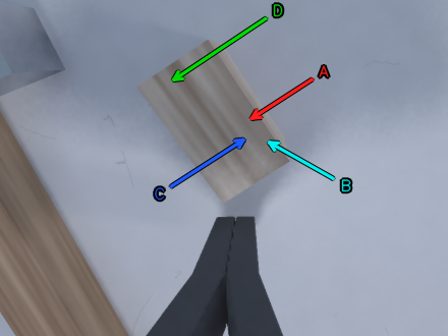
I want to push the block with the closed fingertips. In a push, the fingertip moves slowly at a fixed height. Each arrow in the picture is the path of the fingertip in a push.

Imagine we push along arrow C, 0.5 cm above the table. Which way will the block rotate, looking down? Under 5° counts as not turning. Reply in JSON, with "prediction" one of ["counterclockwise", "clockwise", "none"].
{"prediction": "counterclockwise"}
